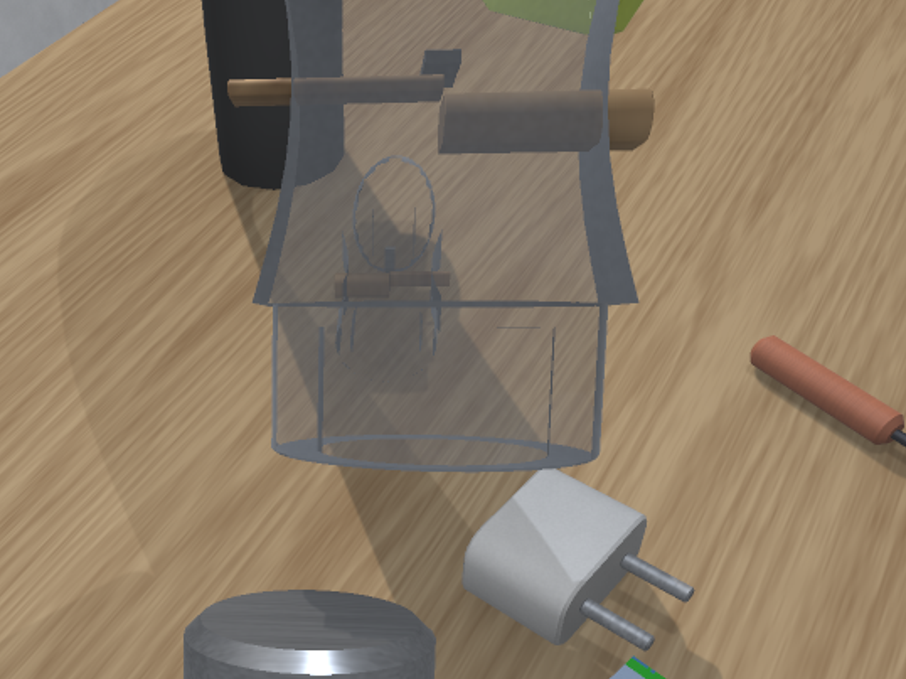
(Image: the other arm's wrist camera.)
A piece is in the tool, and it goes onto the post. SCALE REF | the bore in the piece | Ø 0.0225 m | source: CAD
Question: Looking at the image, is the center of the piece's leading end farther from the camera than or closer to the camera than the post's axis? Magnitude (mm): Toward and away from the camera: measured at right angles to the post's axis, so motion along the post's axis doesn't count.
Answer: farther, 15.2 mm
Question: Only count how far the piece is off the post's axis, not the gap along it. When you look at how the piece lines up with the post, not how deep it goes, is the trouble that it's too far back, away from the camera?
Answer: Yes
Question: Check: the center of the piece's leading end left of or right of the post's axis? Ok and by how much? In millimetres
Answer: right, 10.9 mm
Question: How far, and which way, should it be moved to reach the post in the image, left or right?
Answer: 10.9 mm left
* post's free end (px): [309, 617]
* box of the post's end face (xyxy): [200, 589, 418, 650]
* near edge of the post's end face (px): [301, 650]
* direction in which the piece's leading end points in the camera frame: [0.00, 0.99, 0.15]
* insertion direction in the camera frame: [0.00, 0.99, 0.15]
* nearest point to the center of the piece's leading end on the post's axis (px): [311, 468]
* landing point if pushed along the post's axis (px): [426, 580]
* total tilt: 0°
